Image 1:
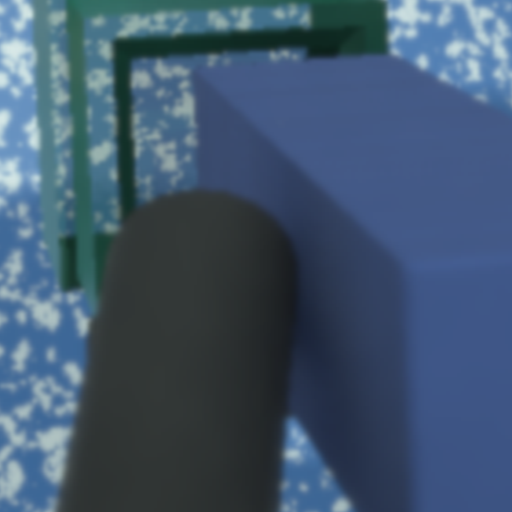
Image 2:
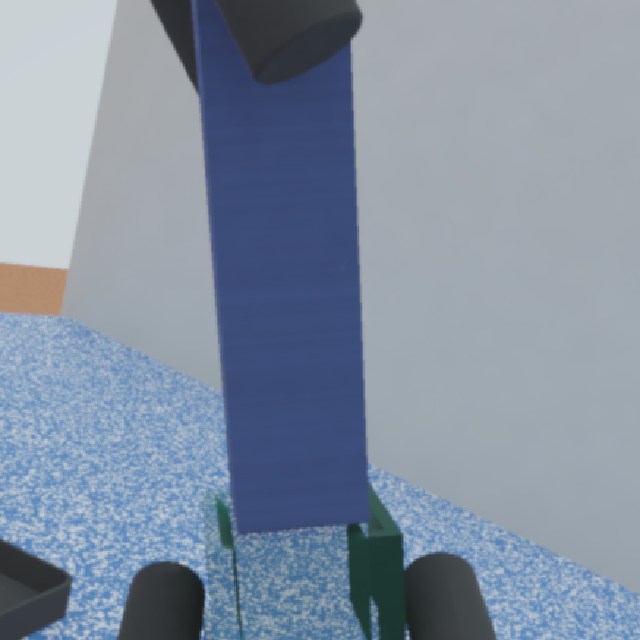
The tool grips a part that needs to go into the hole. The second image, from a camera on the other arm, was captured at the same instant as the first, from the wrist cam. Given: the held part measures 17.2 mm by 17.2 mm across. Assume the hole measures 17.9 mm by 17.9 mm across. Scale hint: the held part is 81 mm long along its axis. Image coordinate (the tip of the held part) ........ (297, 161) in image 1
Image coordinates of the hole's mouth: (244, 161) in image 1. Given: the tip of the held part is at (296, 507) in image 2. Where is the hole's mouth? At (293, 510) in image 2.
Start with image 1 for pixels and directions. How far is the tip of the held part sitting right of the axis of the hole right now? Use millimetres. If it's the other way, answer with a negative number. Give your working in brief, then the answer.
Leading end at (297, 161), hole at (244, 161)
Gap along the axis ≈ 1.9 mm
Pushed straight in, it lands at (293, 157)
Its miss has a component of 49.8 px right
Scale that way ≈ 11.71 px/mm
Offset = 49.8 / 11.71 = 4.3 mm
So: 4.3
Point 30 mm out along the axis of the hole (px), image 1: (307, 228)
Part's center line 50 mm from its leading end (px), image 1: (435, 288)
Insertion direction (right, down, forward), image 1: [-0.22, -0.03, 0.98]
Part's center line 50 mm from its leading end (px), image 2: (273, 126)
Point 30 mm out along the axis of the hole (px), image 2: (280, 299)
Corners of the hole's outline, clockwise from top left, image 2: (227, 496), (344, 485), (367, 526), (234, 539)
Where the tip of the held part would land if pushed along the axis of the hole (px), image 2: (296, 520)
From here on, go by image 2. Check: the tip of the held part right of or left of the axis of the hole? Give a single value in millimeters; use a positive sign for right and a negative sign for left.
0.4
